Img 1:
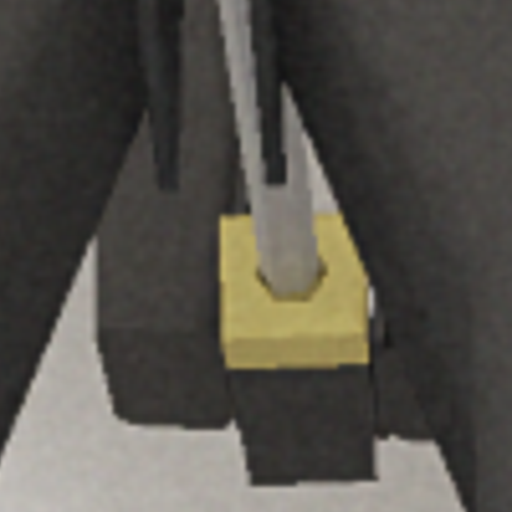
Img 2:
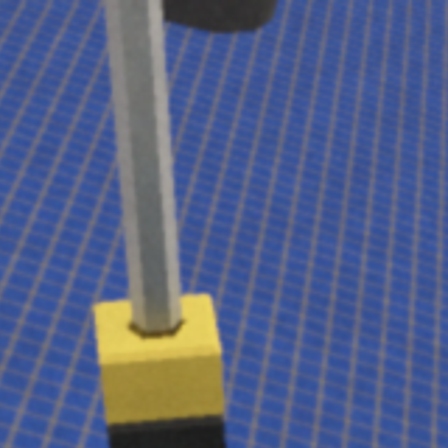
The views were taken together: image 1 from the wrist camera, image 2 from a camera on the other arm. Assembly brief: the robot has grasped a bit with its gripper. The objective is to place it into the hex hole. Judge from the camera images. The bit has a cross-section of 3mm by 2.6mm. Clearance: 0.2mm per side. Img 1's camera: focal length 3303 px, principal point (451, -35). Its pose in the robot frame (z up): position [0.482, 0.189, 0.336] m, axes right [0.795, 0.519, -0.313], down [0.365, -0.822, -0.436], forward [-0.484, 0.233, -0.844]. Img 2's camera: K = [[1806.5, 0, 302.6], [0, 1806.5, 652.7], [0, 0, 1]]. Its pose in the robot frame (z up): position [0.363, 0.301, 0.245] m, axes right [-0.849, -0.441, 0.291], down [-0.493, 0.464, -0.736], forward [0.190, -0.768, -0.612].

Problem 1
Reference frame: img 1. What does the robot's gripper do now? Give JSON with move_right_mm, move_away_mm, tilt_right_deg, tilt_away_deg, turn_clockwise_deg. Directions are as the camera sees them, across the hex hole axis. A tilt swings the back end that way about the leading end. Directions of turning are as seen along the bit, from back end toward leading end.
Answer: {"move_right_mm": 0.1, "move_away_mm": 0.0, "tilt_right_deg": 0, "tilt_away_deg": 0, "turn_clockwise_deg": 0}
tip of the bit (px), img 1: (290, 270)
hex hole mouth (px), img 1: (292, 271)
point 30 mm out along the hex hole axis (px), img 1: (256, 2)
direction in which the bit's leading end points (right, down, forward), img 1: [0.01, 0.46, 0.89]
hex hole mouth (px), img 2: (156, 323)
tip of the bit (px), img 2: (157, 321)
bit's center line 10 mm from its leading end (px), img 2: (145, 168)
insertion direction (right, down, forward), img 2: [0.01, 0.75, 0.67]
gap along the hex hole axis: 0 mm
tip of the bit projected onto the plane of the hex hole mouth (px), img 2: (157, 323)
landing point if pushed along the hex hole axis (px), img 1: (290, 271)
